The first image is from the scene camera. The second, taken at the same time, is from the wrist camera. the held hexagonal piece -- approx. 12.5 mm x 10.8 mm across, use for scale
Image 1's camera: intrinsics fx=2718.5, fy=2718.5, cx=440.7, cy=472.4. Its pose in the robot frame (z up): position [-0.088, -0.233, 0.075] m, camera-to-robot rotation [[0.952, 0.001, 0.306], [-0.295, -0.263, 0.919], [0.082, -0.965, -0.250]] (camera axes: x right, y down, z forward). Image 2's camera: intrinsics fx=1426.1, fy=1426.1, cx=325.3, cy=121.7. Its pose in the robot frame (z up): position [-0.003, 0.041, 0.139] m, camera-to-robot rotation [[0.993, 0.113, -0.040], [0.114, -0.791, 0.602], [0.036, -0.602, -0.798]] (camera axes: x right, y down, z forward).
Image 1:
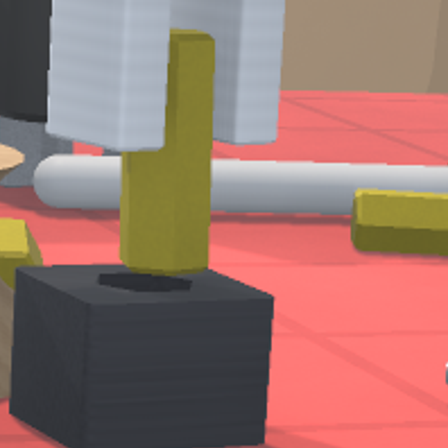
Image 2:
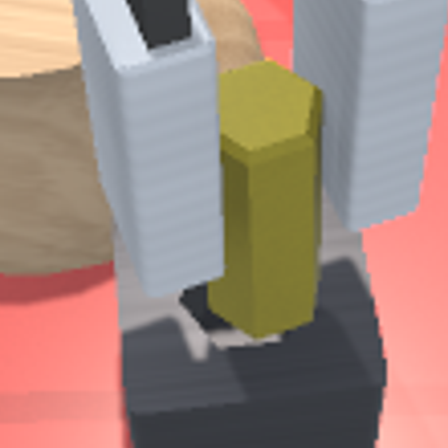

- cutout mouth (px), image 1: (144, 282)
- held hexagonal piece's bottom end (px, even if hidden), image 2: (265, 294)
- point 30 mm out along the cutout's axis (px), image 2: (242, 124)
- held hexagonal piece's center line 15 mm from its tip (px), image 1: (166, 156)
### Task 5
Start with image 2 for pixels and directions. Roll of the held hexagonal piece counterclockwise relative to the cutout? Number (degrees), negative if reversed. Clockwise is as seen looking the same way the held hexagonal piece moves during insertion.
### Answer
14
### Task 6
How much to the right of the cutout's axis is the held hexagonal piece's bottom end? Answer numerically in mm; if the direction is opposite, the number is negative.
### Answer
2.1
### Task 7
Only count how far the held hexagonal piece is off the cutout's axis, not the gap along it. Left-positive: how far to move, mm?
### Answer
2.1 mm
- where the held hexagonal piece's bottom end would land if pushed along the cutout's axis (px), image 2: (265, 303)
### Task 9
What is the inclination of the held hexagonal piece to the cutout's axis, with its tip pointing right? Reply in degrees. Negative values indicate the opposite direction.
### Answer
1
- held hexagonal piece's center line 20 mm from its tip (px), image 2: (261, 180)
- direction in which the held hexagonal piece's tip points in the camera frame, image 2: [-0.02, 0.63, 0.78]
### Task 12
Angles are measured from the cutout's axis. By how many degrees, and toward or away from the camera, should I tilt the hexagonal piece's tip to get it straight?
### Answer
2 degrees, away from the camera.
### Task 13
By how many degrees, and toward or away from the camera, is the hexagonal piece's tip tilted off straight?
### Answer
2 degrees, toward the camera.
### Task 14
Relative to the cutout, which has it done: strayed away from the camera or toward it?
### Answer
toward
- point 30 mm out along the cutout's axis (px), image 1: (156, 55)
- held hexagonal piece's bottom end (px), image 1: (163, 269)
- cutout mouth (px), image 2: (245, 292)
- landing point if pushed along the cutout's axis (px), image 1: (162, 284)
